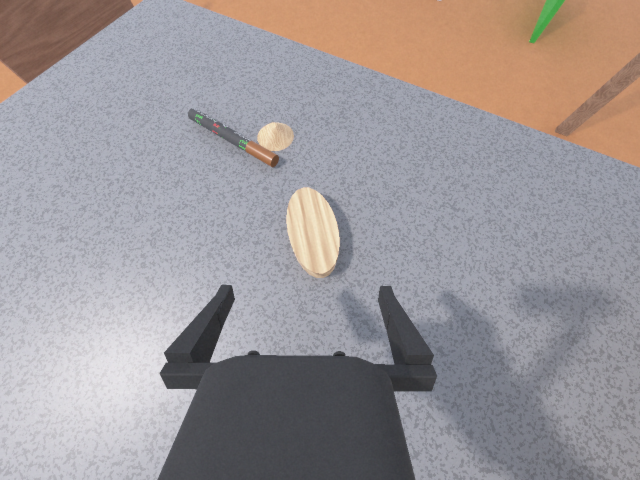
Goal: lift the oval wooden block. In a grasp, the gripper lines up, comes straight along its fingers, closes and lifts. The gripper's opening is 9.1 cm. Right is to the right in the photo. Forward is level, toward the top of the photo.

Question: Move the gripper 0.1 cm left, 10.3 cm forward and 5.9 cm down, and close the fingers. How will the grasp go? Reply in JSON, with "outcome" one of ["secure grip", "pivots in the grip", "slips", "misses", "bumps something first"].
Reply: {"outcome": "misses"}
